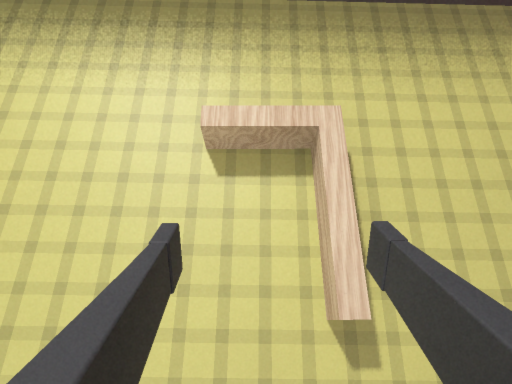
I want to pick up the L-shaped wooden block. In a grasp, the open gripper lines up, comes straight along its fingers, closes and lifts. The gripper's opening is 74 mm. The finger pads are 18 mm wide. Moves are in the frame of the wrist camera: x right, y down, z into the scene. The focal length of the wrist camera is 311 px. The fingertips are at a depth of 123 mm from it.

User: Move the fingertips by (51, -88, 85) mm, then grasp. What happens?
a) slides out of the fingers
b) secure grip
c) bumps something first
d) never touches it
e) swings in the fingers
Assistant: d

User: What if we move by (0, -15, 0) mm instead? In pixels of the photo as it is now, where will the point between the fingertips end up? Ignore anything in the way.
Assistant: (275, 208)

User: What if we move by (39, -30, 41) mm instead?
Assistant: (344, 174)

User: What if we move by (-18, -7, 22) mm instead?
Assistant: (233, 222)

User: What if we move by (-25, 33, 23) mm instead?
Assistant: (218, 307)

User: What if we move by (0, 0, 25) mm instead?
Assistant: (271, 236)

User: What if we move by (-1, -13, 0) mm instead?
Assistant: (272, 211)

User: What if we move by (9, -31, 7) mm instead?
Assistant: (295, 168)

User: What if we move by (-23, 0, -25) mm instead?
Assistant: (208, 259)
